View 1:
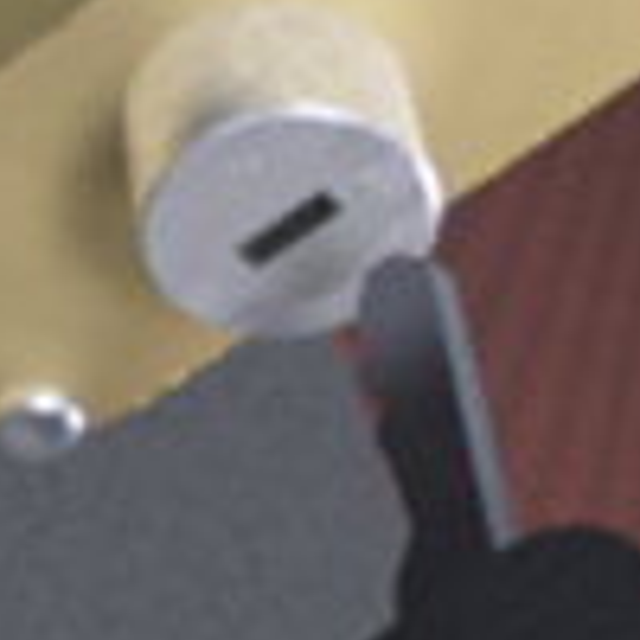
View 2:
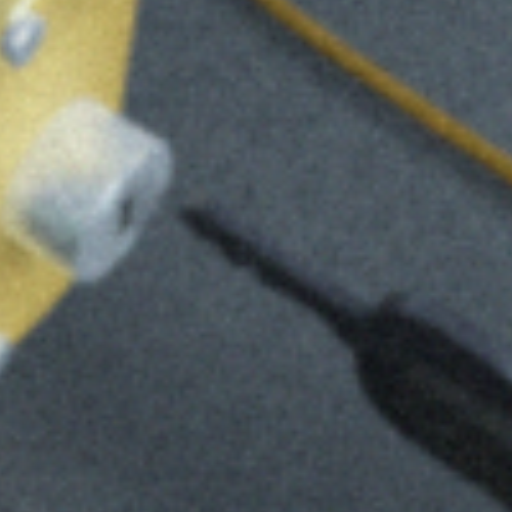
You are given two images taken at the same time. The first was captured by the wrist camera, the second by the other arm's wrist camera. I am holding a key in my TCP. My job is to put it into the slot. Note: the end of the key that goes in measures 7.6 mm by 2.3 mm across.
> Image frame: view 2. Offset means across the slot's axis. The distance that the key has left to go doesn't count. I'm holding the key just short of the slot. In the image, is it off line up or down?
up
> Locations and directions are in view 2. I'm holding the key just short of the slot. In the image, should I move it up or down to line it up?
down
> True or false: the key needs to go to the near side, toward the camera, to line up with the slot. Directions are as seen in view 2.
False
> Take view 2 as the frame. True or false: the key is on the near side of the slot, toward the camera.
True
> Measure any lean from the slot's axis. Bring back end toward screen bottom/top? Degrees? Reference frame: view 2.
Toward screen top, 3°
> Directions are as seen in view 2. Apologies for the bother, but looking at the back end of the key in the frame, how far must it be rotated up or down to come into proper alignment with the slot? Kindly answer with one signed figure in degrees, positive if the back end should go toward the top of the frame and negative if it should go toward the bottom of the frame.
+3°
